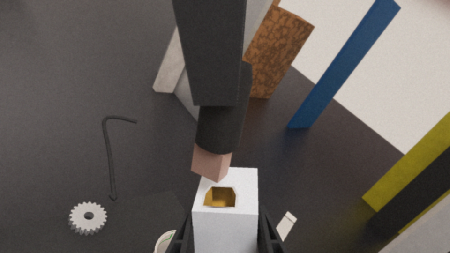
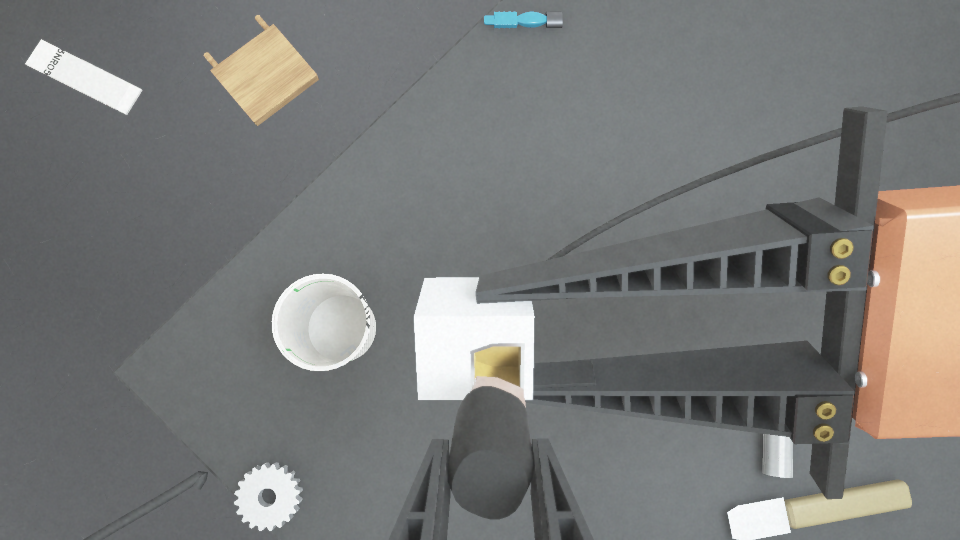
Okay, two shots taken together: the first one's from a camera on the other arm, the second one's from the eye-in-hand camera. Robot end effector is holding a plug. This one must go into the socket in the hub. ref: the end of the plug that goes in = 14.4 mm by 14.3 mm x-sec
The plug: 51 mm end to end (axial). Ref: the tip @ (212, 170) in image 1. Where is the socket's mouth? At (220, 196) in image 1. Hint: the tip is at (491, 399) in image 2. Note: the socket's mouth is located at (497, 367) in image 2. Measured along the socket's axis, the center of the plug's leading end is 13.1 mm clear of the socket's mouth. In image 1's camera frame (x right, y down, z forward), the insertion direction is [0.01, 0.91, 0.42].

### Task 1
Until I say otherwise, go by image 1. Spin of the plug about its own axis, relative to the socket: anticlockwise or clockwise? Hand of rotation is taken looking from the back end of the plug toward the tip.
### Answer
clockwise
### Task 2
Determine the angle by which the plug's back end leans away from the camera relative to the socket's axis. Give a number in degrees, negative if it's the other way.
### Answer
0
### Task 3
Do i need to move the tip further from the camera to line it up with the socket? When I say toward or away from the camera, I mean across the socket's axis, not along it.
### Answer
no
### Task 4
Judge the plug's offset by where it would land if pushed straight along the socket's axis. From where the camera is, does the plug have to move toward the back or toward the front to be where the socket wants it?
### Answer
front
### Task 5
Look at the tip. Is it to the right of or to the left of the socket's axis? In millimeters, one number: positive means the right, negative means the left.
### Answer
-4
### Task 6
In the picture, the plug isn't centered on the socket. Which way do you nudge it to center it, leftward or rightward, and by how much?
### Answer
Rightward, 4 mm
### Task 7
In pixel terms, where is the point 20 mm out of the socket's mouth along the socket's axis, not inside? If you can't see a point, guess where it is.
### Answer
(219, 160)
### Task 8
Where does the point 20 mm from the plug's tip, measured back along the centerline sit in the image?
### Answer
(219, 132)
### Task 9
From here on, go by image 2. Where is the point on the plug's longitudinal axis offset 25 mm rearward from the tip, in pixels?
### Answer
(491, 435)
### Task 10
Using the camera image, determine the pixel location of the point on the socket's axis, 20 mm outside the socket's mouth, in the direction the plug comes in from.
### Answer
(498, 400)
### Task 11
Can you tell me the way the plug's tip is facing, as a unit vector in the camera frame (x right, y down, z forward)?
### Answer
[0.02, -0.17, 0.99]
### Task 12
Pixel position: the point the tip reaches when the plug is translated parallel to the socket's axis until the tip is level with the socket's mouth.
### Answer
(491, 378)
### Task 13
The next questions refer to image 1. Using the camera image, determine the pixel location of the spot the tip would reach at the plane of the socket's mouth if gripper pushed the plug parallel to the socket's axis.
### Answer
(213, 193)
